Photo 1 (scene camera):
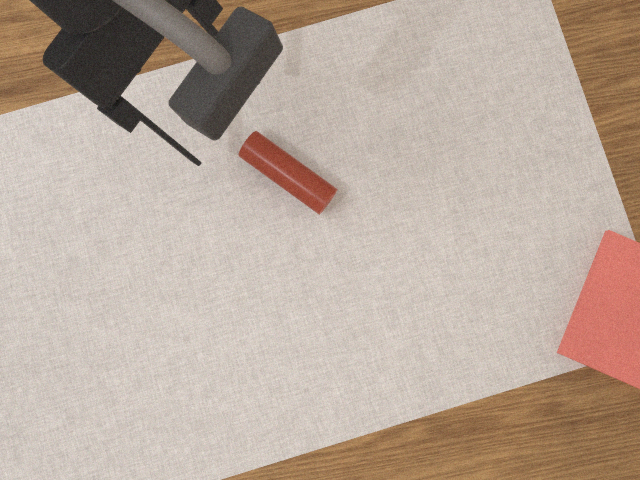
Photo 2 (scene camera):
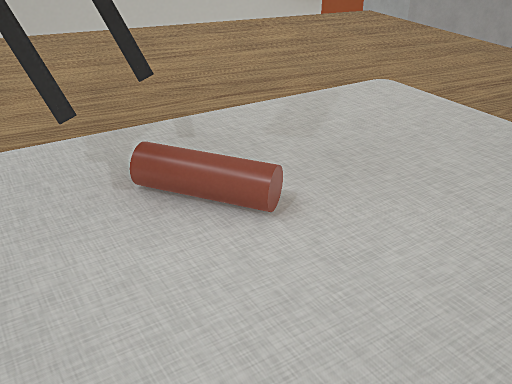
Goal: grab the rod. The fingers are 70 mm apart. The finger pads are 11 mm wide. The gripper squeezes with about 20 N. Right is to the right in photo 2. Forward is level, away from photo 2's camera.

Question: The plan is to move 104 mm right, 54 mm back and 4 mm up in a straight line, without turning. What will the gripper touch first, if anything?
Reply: Nothing
